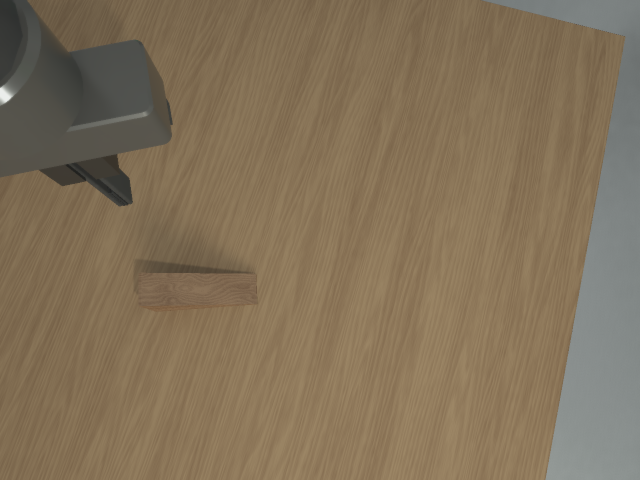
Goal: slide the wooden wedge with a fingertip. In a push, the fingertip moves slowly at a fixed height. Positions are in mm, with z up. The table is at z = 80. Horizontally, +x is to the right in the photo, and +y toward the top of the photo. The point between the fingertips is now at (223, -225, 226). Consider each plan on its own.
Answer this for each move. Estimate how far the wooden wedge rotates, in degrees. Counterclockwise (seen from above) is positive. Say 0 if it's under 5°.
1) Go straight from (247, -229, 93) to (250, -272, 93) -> -31
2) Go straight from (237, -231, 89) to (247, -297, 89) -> -58
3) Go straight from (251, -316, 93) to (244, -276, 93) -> 26
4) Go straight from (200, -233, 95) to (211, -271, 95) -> 21
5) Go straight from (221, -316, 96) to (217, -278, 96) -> -22
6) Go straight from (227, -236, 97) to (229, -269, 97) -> 16
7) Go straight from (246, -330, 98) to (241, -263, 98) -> 41
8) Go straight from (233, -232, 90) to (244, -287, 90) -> -45
